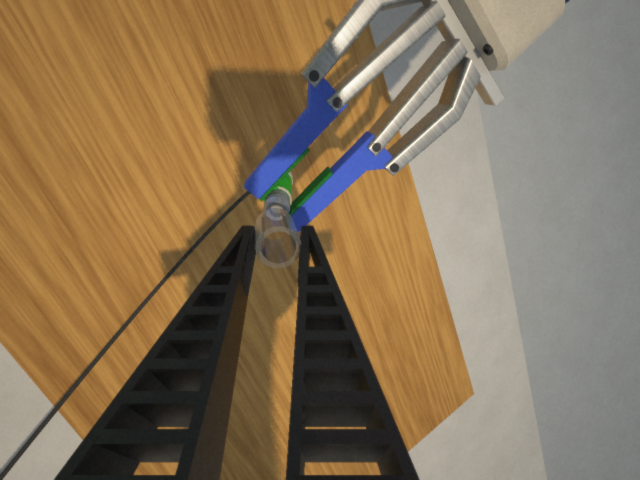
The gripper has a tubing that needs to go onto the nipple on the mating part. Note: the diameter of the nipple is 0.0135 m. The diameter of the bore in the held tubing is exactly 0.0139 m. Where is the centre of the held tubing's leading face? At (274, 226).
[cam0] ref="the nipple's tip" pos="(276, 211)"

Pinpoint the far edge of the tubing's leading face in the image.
(273, 243)
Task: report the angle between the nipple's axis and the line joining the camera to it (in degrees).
25 degrees
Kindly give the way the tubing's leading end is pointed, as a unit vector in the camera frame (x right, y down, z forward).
[-0.19, -0.38, 0.91]
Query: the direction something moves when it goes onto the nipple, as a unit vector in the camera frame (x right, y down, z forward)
[-0.07, -0.50, 0.87]
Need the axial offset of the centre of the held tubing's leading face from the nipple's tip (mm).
12.8 mm
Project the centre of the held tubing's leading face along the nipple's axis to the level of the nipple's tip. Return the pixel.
(276, 214)
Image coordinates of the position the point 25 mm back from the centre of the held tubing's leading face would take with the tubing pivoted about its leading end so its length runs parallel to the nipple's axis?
(271, 254)
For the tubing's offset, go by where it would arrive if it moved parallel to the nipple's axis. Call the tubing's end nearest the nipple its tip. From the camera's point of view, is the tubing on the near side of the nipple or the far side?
The far side.
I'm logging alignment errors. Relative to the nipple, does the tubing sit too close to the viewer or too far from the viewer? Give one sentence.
It sits too far from the viewer.
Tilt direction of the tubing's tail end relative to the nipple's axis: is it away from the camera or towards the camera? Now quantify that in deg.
Towards, 8 degrees
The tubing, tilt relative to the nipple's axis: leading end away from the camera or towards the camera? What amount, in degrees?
Away, 8 degrees
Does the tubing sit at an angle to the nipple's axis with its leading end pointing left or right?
Left
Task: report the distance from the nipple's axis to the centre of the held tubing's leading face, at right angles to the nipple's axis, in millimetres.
2.0 mm
